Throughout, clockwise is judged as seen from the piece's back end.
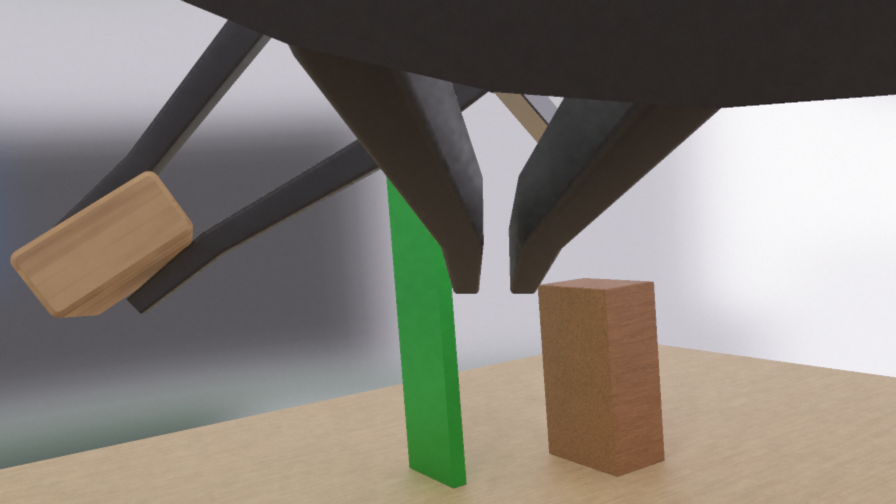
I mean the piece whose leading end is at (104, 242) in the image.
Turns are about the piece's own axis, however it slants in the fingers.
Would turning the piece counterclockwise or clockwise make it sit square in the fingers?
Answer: Clockwise
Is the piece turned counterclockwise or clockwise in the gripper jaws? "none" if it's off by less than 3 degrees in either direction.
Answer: Counterclockwise
